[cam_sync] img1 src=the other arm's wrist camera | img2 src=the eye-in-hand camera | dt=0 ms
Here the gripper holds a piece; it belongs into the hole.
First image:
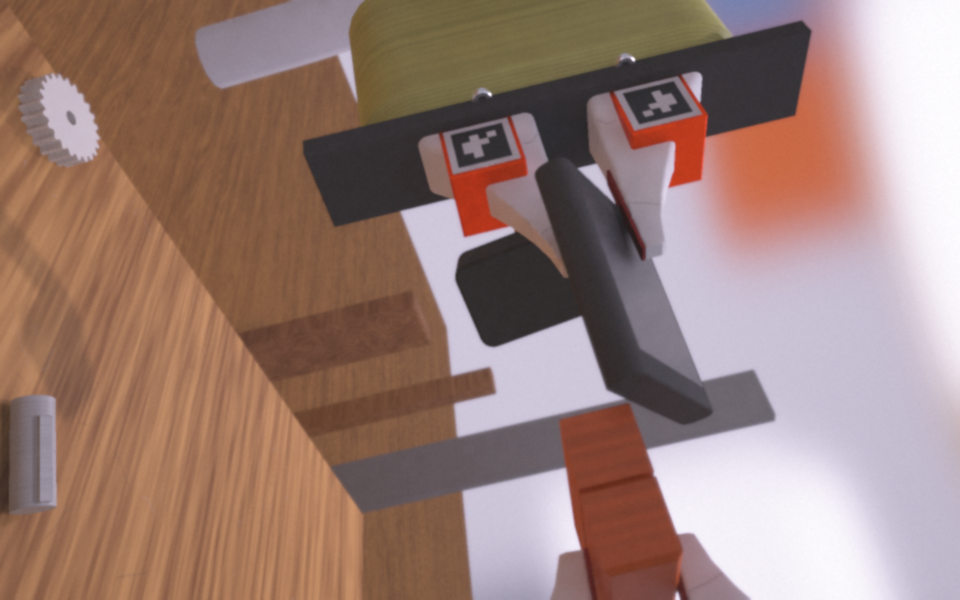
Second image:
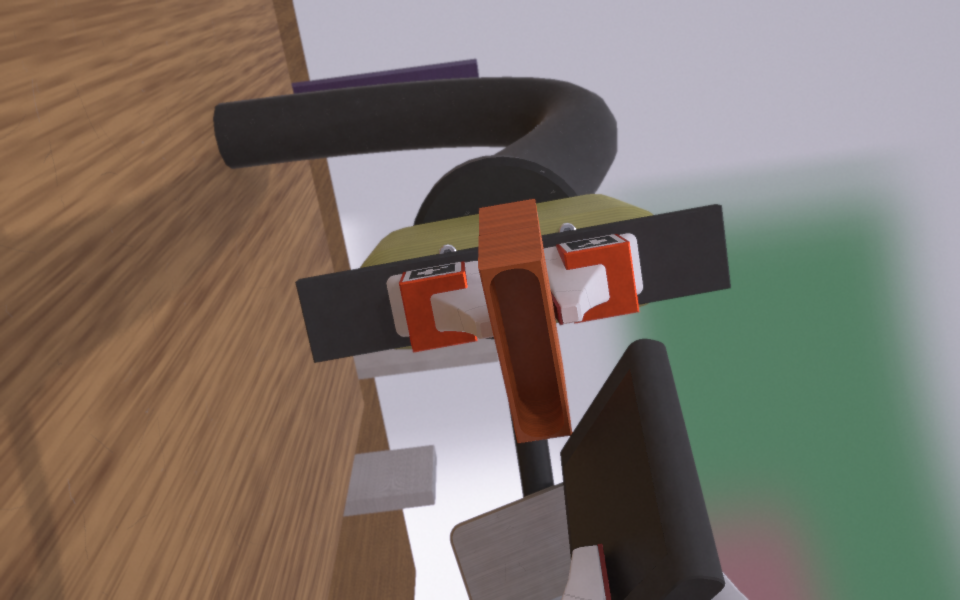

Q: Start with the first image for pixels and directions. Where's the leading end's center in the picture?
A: [665, 402]
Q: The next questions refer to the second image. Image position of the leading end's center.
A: [608, 404]
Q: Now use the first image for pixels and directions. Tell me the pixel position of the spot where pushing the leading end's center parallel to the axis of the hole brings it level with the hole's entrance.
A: [674, 424]
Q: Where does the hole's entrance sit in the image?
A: [597, 470]
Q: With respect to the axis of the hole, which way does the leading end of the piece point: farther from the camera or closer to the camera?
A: Farther
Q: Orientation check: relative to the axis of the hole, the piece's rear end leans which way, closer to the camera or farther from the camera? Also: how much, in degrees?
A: 11° closer
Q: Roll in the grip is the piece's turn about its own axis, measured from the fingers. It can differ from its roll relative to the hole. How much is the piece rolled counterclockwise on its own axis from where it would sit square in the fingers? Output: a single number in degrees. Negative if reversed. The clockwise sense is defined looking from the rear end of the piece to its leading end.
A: -28
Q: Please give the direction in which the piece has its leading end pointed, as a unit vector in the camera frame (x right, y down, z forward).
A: [0.23, 0.85, -0.47]
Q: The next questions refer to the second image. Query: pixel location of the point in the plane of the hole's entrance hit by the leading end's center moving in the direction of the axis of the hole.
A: [605, 389]
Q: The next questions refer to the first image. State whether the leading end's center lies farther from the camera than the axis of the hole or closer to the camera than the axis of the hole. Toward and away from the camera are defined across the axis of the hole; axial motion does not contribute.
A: Closer
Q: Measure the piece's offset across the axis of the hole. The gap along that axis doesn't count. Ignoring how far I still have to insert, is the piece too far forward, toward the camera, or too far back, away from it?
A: It's too far forward.
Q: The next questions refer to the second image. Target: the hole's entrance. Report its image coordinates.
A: [529, 358]
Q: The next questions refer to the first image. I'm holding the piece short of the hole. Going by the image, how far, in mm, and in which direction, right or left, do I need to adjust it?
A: 16 mm, left
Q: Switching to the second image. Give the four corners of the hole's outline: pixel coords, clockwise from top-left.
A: [485, 273], [536, 265], [566, 433], [522, 439]
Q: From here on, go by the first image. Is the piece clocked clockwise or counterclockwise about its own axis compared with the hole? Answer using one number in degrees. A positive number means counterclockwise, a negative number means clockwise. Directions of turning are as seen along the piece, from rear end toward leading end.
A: -28
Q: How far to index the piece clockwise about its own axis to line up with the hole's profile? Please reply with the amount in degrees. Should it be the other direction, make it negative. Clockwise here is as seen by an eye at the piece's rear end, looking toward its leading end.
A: -28
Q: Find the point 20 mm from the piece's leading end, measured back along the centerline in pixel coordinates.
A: [630, 308]
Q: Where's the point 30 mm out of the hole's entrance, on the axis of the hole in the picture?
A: [558, 345]
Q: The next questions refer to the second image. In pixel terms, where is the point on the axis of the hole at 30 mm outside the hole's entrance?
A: [537, 467]
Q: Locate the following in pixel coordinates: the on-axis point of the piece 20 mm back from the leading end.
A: [623, 491]
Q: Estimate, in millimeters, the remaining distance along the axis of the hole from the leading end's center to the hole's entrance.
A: 5 mm
